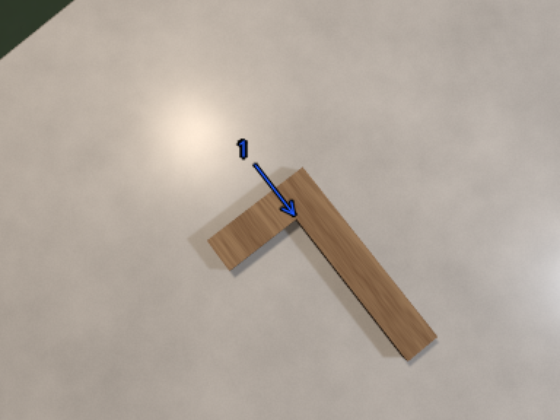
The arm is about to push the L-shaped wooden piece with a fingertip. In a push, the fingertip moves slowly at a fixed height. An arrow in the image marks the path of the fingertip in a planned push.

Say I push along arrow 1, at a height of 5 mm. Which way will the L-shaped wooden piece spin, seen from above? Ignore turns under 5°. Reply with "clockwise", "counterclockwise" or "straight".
straight
